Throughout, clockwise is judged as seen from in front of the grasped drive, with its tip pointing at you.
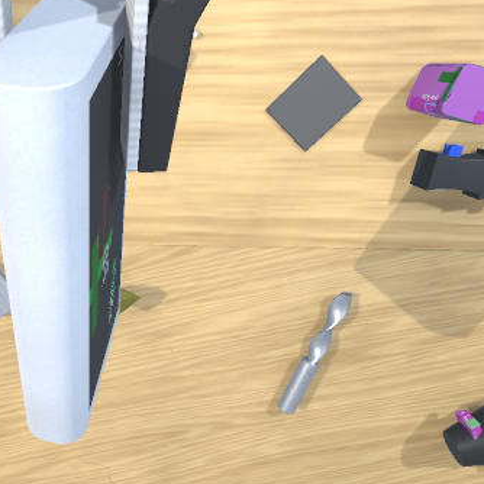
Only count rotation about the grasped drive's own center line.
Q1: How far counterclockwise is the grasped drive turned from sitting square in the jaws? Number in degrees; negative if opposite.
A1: 16
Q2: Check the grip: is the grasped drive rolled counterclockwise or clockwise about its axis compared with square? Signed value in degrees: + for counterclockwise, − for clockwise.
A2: 16
